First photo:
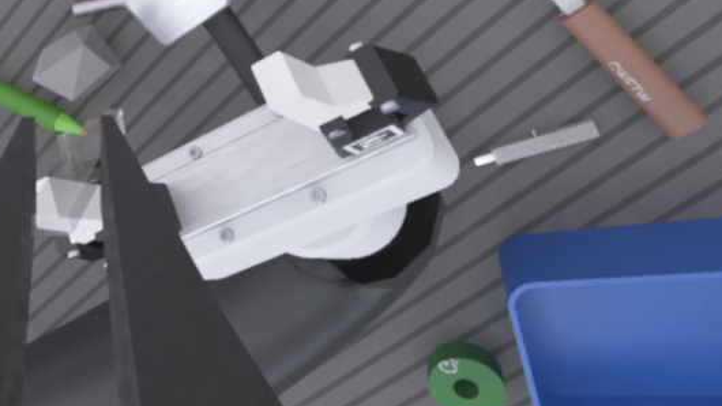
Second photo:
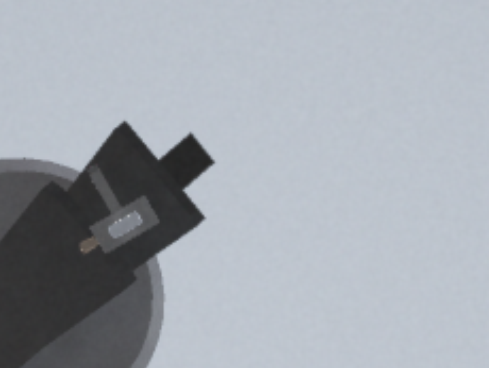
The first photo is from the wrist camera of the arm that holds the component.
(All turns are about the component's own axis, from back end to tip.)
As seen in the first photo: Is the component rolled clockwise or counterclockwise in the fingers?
counterclockwise
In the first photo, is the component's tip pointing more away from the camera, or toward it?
away
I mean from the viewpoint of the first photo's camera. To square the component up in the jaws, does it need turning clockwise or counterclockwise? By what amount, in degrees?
clockwise, 10°
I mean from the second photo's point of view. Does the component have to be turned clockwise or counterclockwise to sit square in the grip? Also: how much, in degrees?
counterclockwise, 10°
